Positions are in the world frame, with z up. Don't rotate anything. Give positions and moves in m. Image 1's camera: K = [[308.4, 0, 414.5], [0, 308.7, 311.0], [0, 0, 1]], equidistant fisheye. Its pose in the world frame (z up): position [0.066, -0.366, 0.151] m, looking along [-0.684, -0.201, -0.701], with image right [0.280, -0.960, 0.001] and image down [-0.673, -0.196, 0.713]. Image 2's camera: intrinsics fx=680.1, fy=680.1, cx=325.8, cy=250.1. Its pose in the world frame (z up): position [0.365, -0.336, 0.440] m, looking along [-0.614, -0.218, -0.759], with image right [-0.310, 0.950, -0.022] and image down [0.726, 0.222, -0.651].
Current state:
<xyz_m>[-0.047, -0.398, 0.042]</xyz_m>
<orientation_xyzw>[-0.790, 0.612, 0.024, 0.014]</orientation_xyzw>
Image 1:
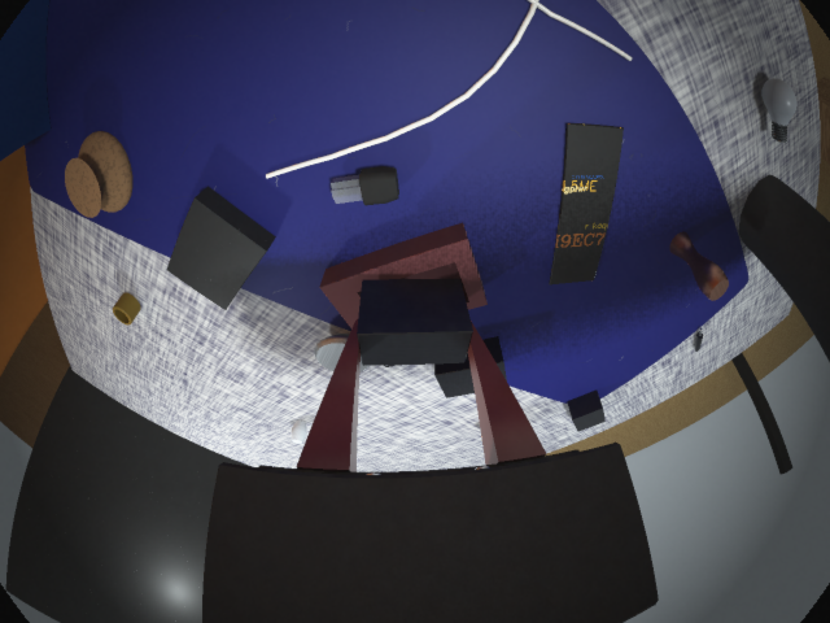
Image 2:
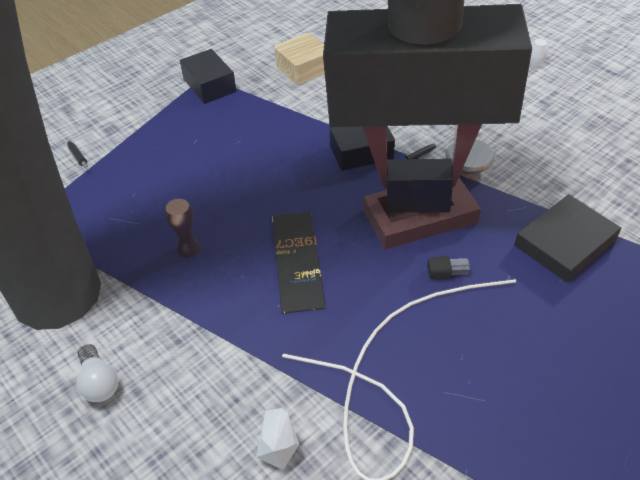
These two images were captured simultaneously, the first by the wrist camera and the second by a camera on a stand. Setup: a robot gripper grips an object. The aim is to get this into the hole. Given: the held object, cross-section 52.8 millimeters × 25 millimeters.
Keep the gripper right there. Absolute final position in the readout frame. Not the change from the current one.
[-0.047, -0.398, 0.042]

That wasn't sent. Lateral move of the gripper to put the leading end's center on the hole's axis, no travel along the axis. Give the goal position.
[-0.052, -0.401, 0.042]
